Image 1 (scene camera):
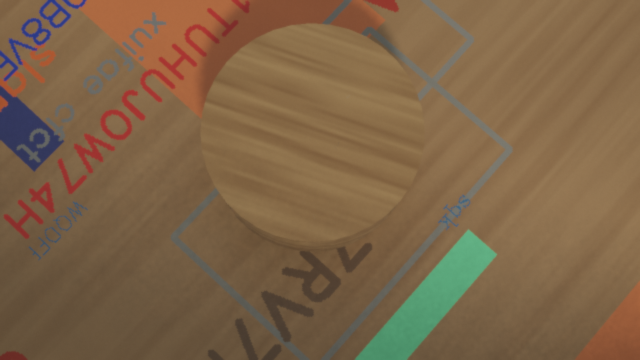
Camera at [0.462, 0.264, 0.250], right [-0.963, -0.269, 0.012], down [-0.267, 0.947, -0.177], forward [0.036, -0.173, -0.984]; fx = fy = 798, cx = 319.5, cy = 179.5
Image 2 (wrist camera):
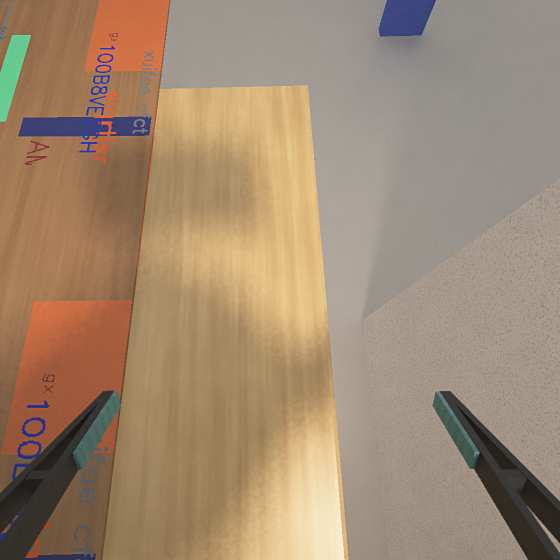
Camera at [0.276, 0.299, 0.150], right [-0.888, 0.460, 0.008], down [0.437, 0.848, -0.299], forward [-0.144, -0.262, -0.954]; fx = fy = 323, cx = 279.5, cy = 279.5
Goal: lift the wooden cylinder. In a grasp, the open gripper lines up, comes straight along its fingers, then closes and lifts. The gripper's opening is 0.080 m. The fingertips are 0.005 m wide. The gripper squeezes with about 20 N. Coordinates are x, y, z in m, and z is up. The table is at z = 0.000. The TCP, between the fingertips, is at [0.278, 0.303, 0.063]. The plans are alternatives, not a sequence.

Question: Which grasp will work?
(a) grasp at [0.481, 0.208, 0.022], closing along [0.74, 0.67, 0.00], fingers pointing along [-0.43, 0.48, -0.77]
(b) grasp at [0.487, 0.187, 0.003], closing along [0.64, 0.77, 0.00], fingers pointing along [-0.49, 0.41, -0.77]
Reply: (a)

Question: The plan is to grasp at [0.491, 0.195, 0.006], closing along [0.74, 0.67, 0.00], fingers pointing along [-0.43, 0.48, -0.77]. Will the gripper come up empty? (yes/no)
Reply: yes

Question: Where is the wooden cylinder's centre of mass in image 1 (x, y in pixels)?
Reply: [312, 142]

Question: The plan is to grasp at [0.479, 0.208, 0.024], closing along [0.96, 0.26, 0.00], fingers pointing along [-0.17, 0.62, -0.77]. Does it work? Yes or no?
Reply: Yes

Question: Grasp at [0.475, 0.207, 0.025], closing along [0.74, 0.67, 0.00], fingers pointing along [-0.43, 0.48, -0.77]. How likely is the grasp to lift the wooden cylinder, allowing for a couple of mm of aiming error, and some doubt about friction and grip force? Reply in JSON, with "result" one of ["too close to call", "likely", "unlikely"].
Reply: {"result": "likely"}

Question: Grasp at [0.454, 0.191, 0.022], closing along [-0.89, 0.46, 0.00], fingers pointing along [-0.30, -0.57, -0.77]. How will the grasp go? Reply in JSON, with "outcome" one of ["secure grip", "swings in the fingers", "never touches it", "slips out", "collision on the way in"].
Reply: {"outcome": "slips out"}

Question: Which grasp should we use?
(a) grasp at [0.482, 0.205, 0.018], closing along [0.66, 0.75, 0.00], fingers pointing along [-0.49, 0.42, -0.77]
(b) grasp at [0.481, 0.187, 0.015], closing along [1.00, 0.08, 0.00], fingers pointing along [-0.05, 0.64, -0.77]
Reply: (a)

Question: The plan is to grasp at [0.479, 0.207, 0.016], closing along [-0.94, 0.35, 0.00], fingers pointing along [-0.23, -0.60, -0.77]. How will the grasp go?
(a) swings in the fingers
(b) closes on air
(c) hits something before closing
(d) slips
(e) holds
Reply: e

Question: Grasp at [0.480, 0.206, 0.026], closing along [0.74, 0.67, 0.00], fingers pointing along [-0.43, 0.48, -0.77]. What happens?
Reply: It's held firmly, and lifts cleanly.
